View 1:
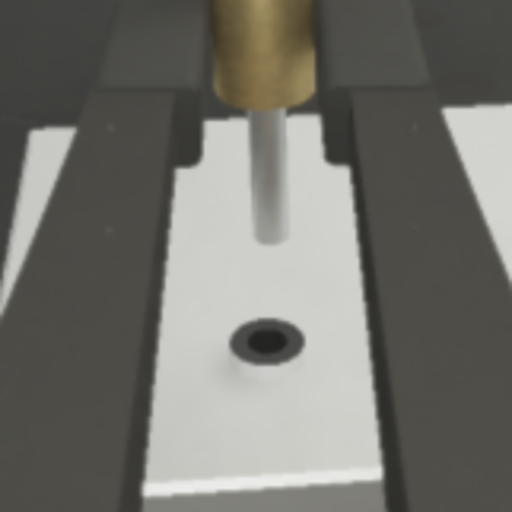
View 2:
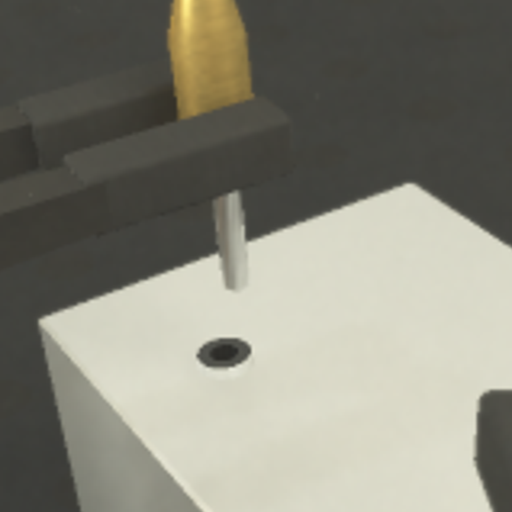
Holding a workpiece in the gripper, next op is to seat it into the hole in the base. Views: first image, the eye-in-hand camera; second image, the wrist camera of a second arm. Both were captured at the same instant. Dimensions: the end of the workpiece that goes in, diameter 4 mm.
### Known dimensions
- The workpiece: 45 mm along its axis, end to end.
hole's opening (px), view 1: (267, 341)
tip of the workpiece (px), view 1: (271, 239)
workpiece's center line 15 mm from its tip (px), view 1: (266, 113)
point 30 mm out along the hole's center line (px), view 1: (261, 92)
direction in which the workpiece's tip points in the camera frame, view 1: [0.03, 0.92, 0.40]
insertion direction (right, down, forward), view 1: [0.01, 0.92, 0.40]
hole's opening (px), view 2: (224, 353)
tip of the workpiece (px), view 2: (237, 287)
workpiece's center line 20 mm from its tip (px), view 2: (222, 161)
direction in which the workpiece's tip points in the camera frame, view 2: [0.09, 0.79, 0.60]
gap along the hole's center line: 10.9 mm
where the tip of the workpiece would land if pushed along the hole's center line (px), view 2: (244, 348)
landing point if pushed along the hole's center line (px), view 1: (273, 323)
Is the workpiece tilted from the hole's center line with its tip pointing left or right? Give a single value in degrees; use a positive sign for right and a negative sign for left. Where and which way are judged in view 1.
1
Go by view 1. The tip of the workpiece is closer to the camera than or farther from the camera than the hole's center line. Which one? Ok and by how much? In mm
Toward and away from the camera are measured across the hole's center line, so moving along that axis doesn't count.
3.1 mm farther
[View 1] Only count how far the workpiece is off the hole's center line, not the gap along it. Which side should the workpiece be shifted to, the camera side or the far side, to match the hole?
The camera side, 3.1 mm.
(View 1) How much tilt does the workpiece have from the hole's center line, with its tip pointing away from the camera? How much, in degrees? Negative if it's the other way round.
0
